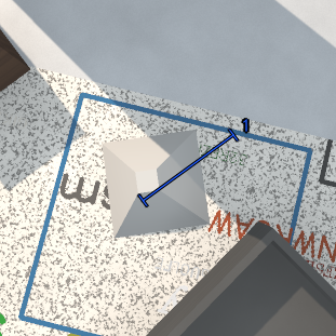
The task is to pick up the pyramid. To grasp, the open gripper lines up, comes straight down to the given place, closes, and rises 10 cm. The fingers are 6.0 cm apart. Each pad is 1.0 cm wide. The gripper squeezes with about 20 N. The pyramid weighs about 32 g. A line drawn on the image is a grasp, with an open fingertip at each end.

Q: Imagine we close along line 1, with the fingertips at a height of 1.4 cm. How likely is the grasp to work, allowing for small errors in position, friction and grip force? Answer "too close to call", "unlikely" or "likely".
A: unlikely
